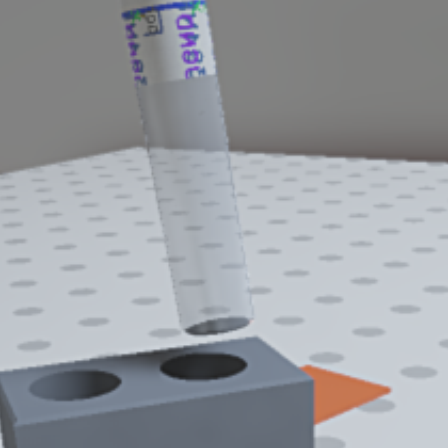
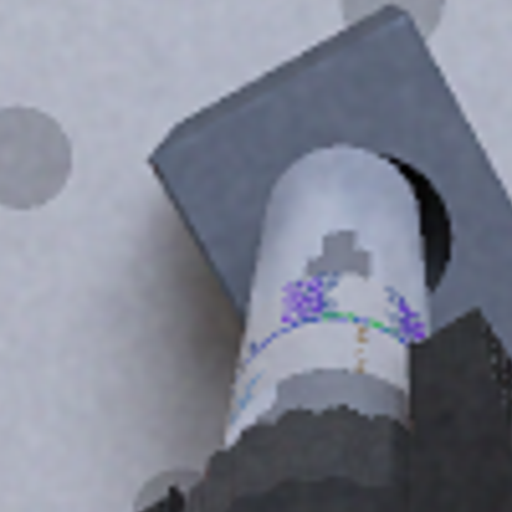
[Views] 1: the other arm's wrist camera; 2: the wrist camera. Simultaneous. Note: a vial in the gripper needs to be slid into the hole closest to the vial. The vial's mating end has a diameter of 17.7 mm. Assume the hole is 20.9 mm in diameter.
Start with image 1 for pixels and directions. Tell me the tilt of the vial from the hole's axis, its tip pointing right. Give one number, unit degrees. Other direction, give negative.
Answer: +7
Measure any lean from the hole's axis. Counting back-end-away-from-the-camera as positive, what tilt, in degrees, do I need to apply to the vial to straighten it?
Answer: -3 degrees
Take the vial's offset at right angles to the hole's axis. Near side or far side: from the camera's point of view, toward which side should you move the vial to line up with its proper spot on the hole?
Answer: Near side
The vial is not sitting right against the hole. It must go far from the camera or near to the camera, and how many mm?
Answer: Near to the camera, by 2.2 mm.
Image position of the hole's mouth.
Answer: (203, 366)
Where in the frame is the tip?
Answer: (218, 326)
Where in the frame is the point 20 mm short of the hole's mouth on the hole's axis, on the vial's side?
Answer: (198, 282)
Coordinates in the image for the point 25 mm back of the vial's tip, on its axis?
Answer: (199, 218)
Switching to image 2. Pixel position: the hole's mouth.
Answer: (365, 239)
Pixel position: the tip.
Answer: (342, 219)
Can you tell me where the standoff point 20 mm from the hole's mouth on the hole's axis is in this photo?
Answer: (370, 262)
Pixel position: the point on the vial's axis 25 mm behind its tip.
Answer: (340, 278)
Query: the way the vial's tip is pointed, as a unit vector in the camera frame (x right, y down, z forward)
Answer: [0.00, -0.31, 0.95]
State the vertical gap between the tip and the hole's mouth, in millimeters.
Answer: 9.0 mm
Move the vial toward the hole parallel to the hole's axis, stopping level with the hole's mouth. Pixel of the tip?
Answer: (341, 210)
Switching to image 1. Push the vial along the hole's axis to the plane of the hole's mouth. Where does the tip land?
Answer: (220, 362)
